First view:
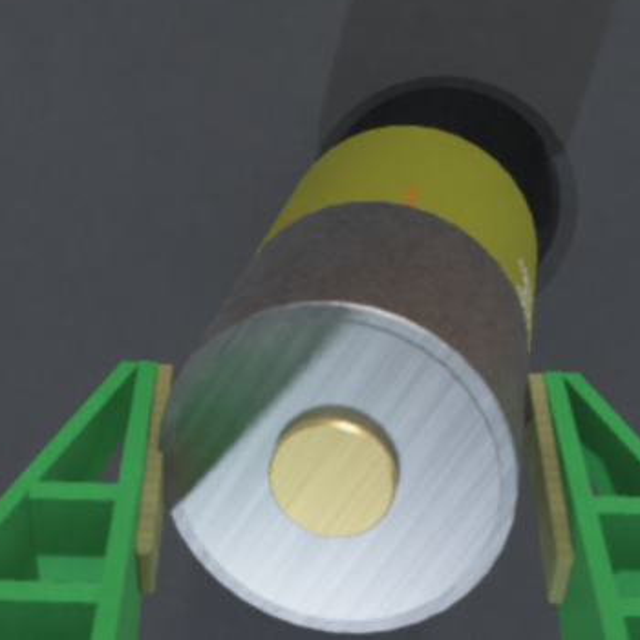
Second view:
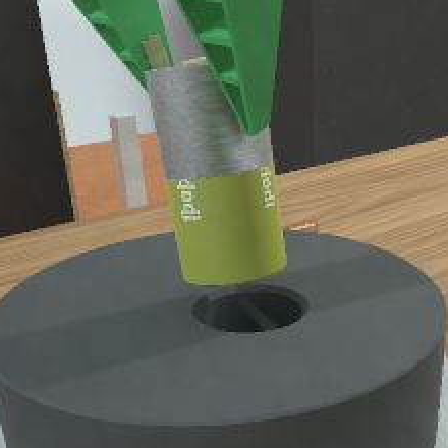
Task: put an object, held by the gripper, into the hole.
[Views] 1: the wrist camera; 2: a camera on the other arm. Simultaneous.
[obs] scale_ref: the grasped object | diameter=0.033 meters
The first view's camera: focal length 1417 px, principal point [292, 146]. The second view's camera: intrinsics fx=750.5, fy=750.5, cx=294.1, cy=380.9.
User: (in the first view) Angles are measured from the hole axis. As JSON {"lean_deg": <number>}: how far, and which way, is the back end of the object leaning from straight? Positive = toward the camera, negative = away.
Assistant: {"lean_deg": 1.6}
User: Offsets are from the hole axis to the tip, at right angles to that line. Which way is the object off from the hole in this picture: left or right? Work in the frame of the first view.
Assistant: left
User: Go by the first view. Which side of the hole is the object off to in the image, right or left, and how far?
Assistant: Left, 5.1 mm
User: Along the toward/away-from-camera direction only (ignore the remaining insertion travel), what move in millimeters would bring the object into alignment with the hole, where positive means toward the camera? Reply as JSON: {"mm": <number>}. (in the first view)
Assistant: {"mm": 0.7}
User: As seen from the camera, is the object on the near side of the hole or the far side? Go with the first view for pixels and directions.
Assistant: far
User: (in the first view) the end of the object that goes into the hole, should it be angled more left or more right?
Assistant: left
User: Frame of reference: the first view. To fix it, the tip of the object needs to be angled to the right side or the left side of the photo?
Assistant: It needs to be angled to the left side.
